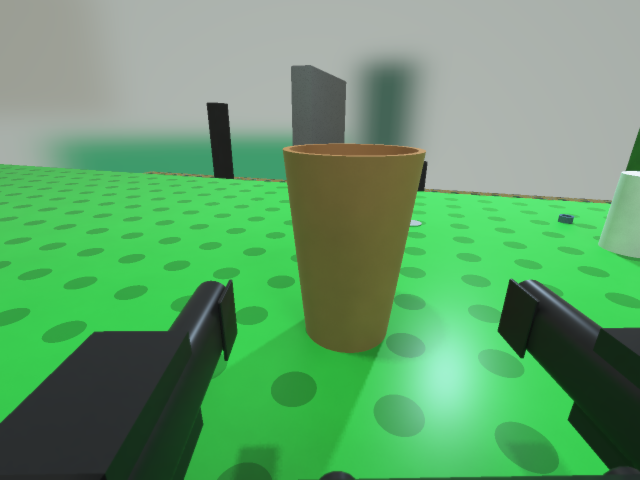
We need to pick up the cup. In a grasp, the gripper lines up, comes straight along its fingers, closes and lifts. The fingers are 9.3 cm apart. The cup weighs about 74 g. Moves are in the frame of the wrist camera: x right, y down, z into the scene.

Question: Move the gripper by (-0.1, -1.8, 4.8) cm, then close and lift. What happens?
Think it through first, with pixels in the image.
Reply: Open fingertips: (259, 250) and (446, 250)
Their height above the table: 6.6 cm
Way in: clear.
The fingers overlap it by 0.3 cm from their tips.
They meet a corner or a slope.
That's too steep for friction to hold.
Answer: It slips out as the fingers close.

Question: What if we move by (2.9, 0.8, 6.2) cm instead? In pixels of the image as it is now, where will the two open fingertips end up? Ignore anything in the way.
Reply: (319, 299) and (491, 298)

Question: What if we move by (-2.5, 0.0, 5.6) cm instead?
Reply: (214, 284) and (393, 283)

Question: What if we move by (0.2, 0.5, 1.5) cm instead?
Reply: (249, 311) and (486, 310)

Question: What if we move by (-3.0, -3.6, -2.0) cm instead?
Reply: (113, 195) and (438, 195)
